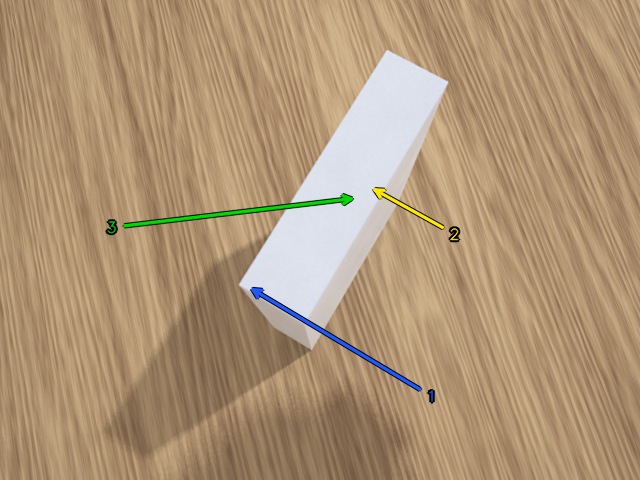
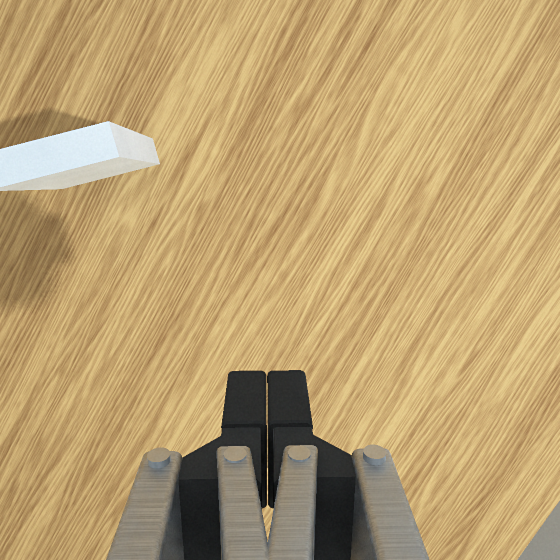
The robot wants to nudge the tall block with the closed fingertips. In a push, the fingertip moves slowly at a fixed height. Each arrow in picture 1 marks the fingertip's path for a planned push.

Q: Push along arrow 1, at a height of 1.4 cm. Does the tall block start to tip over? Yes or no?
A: No
